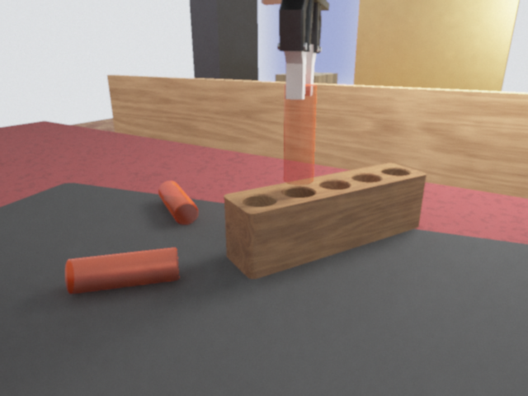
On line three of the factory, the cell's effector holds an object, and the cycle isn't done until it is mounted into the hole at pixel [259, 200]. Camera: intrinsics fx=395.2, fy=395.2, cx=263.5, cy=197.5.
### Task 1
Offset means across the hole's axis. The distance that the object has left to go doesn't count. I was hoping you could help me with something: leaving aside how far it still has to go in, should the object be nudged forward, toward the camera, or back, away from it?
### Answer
forward
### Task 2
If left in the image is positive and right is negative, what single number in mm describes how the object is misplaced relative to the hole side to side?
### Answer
-31.9 mm
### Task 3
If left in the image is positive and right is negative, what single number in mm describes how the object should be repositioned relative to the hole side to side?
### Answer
+31.9 mm
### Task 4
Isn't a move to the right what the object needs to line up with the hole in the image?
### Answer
No
